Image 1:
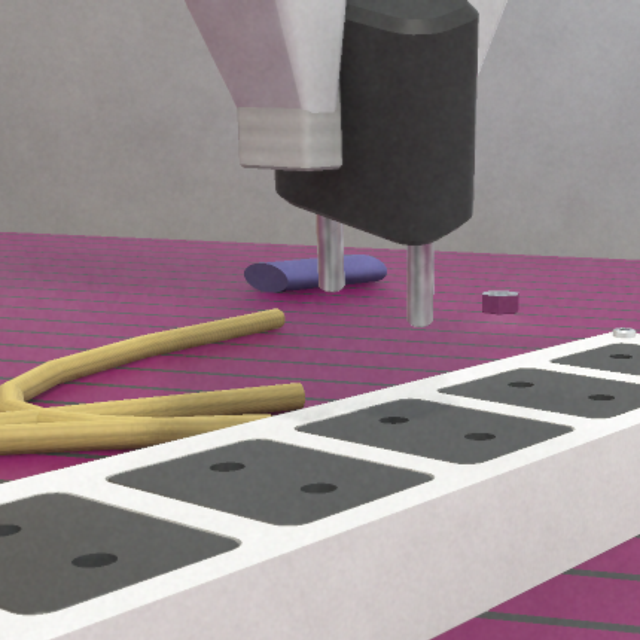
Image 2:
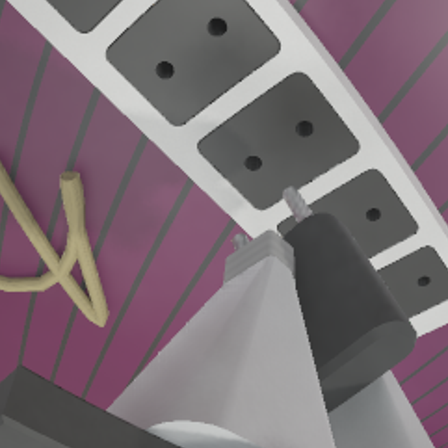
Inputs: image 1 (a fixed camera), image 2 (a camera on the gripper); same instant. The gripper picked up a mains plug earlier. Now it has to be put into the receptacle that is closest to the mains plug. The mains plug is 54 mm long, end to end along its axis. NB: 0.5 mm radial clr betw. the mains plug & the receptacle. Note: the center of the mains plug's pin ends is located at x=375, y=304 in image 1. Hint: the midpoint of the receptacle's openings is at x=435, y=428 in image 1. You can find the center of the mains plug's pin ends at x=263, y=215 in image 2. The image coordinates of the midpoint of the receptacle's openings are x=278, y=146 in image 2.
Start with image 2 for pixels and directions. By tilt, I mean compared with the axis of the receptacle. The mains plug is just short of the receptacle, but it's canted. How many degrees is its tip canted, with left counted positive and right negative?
+21°

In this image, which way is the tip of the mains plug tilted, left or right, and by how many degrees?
Left, 21 degrees

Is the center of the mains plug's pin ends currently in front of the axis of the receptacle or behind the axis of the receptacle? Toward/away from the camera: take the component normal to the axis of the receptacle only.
Behind

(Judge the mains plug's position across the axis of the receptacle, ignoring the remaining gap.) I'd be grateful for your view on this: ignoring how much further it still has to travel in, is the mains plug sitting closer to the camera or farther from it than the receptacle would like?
farther

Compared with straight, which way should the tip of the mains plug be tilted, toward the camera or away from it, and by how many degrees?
Away from the camera, 3°

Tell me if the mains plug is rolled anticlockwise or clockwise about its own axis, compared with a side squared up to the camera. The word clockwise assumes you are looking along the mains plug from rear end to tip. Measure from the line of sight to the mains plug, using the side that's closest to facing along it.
Anticlockwise
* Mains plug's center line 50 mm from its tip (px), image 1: x=371, y=14
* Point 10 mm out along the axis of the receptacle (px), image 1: x=436, y=371
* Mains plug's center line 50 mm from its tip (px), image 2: x=342, y=366
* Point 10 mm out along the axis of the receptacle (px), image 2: x=277, y=163
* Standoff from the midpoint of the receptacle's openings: 0.0212 m
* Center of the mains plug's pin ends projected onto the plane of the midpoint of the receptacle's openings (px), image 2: x=266, y=174
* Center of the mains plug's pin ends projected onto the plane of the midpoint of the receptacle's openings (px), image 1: x=376, y=426
